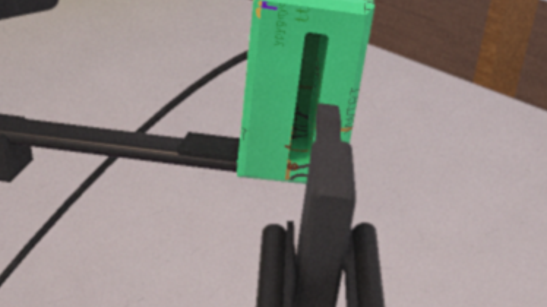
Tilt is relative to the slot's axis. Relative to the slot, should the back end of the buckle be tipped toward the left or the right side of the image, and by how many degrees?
Toward the right side, 2 degrees
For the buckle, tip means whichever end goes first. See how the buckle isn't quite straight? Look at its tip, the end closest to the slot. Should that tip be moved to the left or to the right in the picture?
Left
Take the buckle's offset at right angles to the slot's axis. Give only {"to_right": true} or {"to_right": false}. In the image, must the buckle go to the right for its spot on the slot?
{"to_right": false}
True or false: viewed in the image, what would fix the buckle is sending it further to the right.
False
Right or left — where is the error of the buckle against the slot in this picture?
Right
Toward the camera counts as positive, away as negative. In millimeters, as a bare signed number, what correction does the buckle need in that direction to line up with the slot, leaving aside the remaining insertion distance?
3.2
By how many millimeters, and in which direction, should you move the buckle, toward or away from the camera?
3.2 mm toward the camera
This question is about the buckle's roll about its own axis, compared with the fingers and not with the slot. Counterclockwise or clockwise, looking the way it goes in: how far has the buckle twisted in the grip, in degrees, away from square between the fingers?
clockwise, 9 degrees
